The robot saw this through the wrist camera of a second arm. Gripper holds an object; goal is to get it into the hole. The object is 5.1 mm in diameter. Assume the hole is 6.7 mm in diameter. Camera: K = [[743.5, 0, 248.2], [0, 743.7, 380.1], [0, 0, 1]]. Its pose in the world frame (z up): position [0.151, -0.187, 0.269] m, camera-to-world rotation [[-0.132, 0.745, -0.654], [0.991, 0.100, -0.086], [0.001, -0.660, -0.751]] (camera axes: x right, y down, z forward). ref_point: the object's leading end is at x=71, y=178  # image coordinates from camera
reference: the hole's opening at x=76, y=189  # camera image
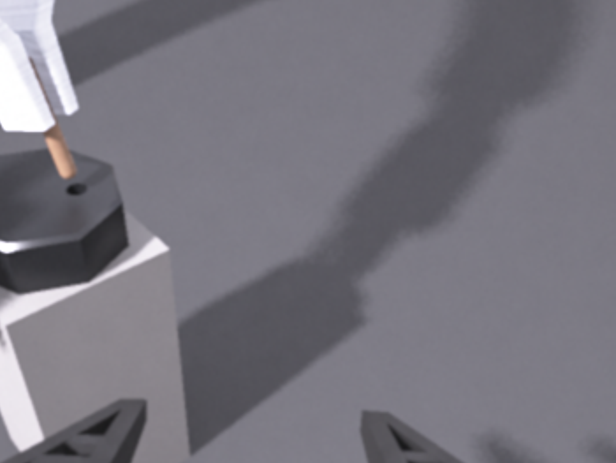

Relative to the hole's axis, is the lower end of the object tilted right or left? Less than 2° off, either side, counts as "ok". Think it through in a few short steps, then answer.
Lower end at x=71, y=178
10 mm back along its center line: x=58, y=147
If it were straight, that would be at x=64, y=148
The difference has a component of 6.2 px left
At about 3.44 px/mm, that's 6.2 / 3.44 = 1.8 mm
Its rear end leans asin(1.8 / 10) = 10° that way, so its lower end points right
Answer: Right

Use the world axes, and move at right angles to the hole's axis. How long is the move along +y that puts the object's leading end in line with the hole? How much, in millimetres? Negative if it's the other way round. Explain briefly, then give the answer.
Move right ≈ 1.0 mm, along [-0.39, 0.92, 0.00]
Move farther from the camera ≈ 1.1 mm, along [-0.92, -0.39, 0.00]
y: 1.0 × 0.92 + 1.1 × -0.39 = 0.5 mm
Answer: 0.5

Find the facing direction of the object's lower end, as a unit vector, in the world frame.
[0.11, 0.24, -0.96]

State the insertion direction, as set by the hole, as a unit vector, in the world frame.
[0.00, 0.00, -1.00]

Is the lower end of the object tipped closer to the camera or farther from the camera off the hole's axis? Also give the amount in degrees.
Closer, 11°

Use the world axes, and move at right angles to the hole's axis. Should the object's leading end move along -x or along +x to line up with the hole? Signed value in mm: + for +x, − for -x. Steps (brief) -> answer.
Move right ≈ 1.0 mm, along [-0.39, 0.92, 0.00]
Move farther from the camera ≈ 1.1 mm, along [-0.92, -0.39, 0.00]
x: 1.0 × -0.39 + 1.1 × -0.92 = -1.4 mm
Answer: -1.4

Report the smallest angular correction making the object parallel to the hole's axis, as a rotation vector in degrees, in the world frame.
[-14, 6, 0]
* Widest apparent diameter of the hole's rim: 22 px
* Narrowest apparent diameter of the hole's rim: 12 px
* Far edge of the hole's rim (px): x=75, y=183
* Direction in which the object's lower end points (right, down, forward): [0.22, 0.74, 0.63]
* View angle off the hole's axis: 57°
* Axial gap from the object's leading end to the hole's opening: 5.0 mm
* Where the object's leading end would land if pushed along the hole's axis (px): x=73, y=191
